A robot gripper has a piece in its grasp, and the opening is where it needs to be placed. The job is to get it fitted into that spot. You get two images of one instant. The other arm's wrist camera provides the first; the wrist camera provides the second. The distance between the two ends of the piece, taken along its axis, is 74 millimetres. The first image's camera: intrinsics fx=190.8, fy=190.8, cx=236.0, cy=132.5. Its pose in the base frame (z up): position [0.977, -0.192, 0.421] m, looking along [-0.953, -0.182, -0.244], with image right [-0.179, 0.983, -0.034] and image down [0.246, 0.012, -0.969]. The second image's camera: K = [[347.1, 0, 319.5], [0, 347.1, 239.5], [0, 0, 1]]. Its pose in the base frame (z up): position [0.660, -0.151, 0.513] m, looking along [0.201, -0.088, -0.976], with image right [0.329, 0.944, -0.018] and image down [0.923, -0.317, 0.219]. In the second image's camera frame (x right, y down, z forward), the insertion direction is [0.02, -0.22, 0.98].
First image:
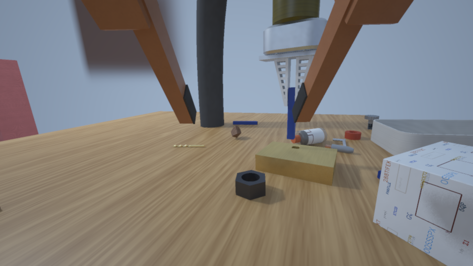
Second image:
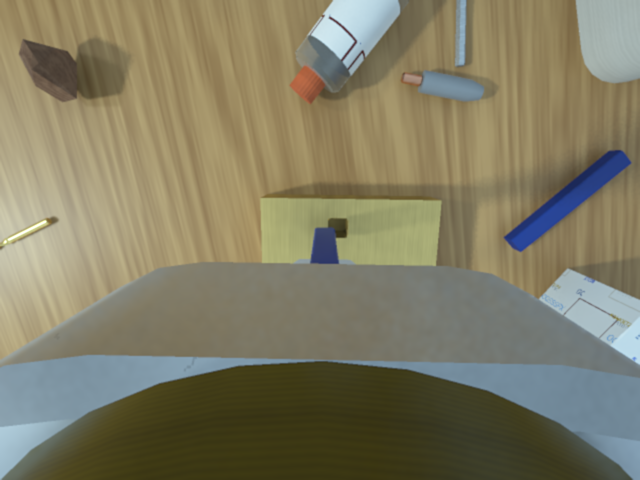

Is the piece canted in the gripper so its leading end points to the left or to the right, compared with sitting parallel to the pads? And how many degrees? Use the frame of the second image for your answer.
0°
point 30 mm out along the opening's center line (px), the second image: (340, 240)
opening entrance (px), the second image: (337, 228)
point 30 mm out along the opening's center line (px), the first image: (296, 127)
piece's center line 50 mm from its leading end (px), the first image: (292, 104)
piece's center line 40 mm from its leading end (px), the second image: (324, 260)
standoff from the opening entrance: 14 mm
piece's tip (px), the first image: (290, 138)
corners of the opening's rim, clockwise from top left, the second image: (328, 218), (348, 218), (347, 238), (327, 237)

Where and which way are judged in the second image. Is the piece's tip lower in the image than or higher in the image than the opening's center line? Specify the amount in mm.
lower, 2 mm

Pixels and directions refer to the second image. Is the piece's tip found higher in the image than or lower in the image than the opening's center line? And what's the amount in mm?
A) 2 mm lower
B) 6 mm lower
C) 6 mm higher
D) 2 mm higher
A
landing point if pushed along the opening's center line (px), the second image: (324, 232)
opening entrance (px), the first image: (295, 147)
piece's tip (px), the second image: (324, 237)
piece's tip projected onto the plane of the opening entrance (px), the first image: (290, 147)

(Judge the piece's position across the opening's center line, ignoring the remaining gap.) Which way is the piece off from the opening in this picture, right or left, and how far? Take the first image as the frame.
Left, 7 mm

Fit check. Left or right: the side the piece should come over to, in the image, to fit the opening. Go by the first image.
Right
